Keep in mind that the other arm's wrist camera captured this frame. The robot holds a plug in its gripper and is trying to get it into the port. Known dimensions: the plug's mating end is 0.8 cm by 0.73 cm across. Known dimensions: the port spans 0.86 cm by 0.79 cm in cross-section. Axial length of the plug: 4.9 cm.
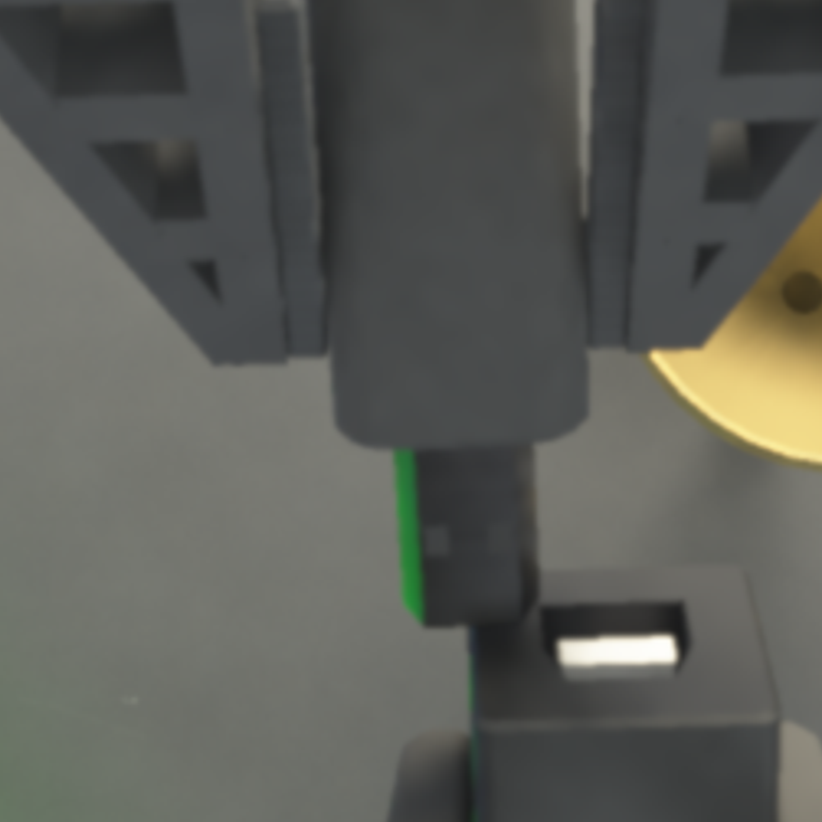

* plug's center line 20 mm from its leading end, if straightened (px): (463, 285)

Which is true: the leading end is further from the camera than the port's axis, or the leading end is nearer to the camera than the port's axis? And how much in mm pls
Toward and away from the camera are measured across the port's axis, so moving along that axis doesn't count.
1.5 mm further
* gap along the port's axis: 1.9 mm

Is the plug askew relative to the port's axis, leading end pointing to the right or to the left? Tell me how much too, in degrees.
1° right

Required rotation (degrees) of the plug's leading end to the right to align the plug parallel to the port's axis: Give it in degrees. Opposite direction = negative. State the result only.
-1
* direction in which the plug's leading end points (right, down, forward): [0.05, 0.94, 0.33]
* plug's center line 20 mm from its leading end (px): (454, 277)

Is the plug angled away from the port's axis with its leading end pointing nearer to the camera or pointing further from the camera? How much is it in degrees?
3° nearer
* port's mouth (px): (616, 639)
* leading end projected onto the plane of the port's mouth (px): (472, 625)
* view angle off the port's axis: 57°
